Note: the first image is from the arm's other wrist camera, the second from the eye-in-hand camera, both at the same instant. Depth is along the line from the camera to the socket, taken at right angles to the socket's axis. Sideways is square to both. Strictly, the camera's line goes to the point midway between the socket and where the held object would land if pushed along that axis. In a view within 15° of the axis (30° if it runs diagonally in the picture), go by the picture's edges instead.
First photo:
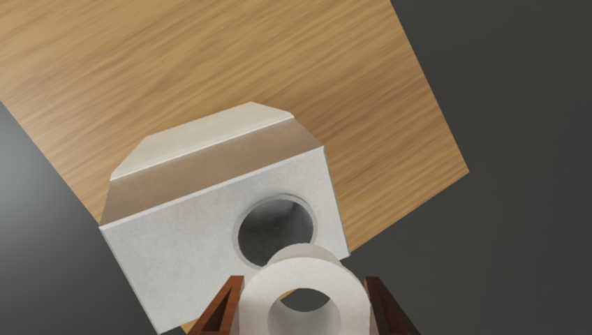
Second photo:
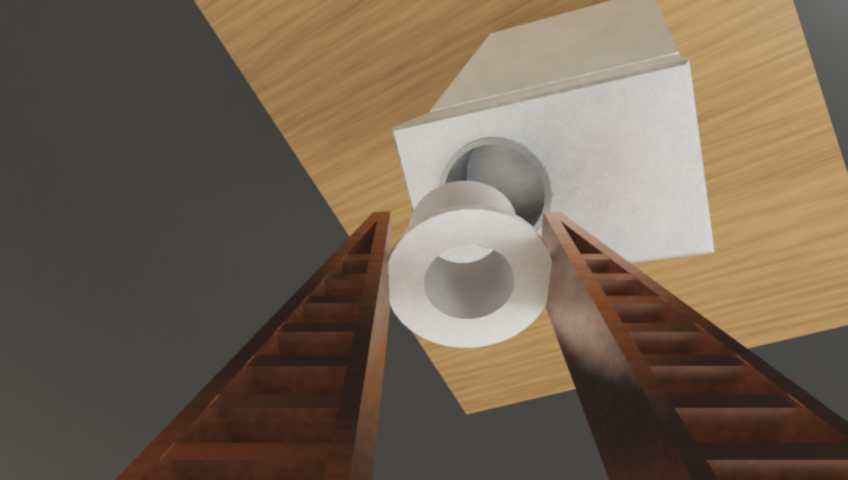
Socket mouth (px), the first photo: (276, 234)
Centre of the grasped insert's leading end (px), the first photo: (304, 283)
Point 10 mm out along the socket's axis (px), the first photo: (283, 249)
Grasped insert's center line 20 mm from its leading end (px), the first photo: (304, 319)
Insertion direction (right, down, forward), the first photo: [-0.28, -0.36, 0.89]
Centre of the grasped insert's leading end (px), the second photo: (463, 229)
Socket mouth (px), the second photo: (493, 195)
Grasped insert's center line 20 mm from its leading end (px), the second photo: (468, 279)
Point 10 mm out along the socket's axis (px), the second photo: (485, 204)
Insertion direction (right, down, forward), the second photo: [0.30, -0.31, 0.90]
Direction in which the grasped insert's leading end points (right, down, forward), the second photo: [0.00, -0.52, 0.86]
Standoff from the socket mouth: 30.0 mm
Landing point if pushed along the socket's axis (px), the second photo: (490, 197)
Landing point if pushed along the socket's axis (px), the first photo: (278, 232)
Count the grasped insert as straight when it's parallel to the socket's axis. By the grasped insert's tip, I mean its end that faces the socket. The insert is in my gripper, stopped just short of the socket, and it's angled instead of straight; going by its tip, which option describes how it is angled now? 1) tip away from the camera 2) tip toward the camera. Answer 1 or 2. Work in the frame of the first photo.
1
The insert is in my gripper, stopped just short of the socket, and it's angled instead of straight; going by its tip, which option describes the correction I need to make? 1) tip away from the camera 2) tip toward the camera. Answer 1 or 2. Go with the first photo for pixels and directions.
2
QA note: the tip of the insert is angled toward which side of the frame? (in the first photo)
Right
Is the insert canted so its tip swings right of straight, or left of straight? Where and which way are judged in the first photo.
Right
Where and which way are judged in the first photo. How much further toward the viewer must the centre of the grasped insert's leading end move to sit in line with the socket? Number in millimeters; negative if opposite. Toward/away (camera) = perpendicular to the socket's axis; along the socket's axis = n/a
-0.3
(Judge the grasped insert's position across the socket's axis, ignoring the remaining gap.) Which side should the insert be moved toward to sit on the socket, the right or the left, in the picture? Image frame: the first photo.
left
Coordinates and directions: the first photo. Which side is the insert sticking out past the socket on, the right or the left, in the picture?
right
